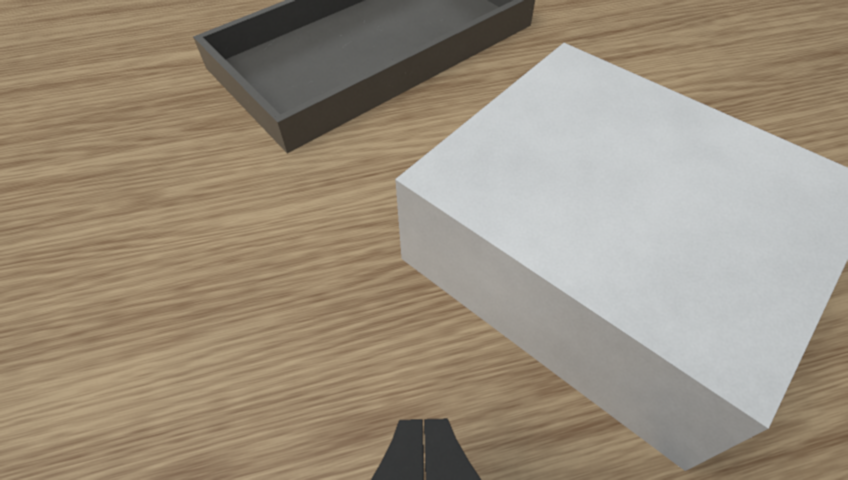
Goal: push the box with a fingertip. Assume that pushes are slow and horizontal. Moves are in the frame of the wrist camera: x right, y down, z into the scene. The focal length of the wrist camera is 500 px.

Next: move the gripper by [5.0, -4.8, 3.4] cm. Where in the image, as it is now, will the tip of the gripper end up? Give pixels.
[577, 257]

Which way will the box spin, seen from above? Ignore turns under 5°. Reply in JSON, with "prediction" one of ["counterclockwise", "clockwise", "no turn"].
{"prediction": "no turn"}

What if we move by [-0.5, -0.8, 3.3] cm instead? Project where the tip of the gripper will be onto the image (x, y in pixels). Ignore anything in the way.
[407, 380]

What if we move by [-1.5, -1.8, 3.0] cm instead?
[376, 351]
